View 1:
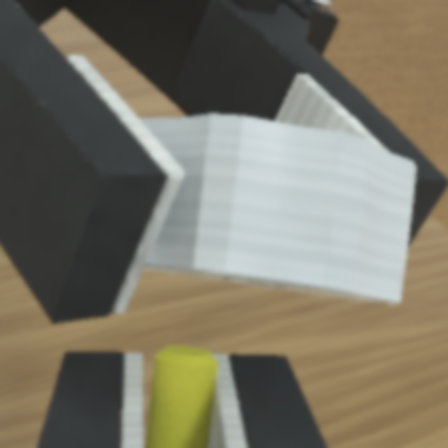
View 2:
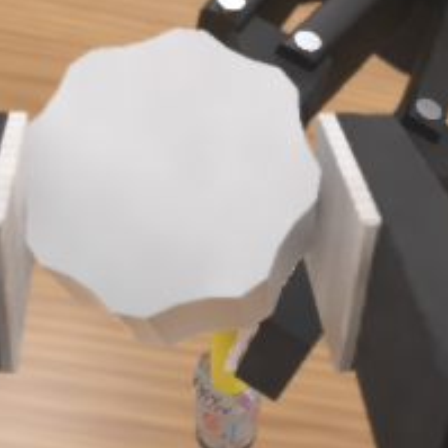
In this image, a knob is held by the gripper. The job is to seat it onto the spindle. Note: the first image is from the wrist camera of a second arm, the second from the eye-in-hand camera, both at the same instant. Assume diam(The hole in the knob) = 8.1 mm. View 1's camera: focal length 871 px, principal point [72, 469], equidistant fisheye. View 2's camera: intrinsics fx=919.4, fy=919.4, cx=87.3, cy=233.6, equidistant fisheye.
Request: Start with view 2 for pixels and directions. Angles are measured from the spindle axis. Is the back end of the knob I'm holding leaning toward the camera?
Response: Yes.
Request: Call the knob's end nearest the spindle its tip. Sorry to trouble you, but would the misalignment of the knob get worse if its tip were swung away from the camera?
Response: Yes
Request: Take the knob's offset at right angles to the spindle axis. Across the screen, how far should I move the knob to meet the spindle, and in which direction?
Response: 7 mm to the right
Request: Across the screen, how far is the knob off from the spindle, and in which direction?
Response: 7 mm to the left
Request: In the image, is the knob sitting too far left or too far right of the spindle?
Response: Left
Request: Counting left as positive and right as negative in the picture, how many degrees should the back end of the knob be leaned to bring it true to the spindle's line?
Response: -6°
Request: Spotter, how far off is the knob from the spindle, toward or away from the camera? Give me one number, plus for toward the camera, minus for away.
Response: -2 mm
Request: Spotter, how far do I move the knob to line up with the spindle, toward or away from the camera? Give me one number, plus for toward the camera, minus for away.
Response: +2 mm
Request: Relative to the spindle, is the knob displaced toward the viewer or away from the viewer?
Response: Away from the viewer
